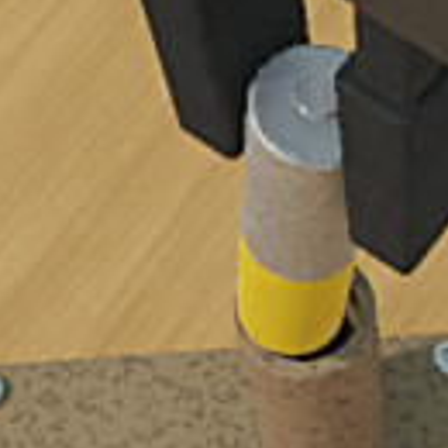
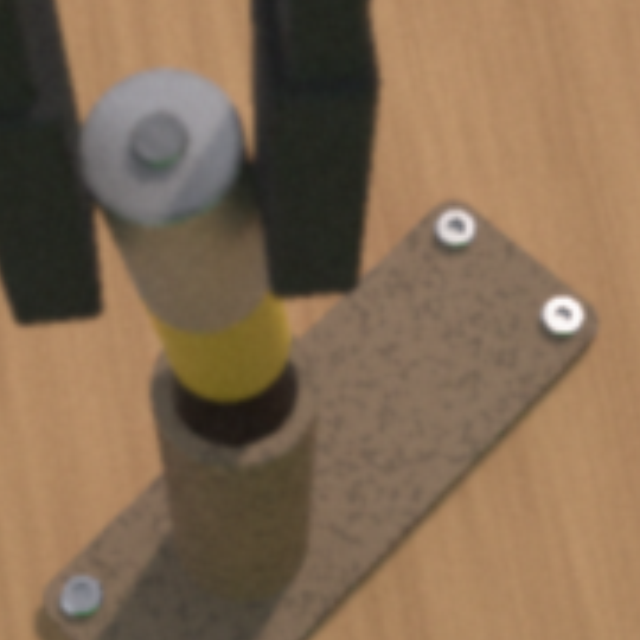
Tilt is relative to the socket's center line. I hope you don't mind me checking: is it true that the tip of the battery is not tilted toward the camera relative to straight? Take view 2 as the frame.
Yes
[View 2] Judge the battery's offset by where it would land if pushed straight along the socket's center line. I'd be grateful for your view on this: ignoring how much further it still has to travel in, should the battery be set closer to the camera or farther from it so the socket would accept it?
closer
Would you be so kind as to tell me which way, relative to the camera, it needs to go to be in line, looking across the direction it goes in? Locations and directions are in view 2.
Toward the camera
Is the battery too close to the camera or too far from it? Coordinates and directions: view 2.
Too far
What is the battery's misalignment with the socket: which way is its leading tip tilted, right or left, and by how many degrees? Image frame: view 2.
Right, 5 degrees
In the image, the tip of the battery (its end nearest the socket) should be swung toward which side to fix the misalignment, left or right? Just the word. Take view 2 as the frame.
left
